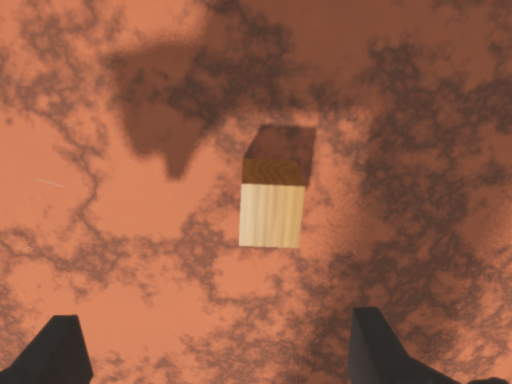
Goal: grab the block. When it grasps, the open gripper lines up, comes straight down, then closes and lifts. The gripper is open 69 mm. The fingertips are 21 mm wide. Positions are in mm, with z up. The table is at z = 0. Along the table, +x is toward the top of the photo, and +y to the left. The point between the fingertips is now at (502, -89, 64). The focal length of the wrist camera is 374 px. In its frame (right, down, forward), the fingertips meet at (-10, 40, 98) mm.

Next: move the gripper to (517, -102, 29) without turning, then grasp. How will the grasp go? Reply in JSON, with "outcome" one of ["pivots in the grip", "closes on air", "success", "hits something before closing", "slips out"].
{"outcome": "closes on air"}
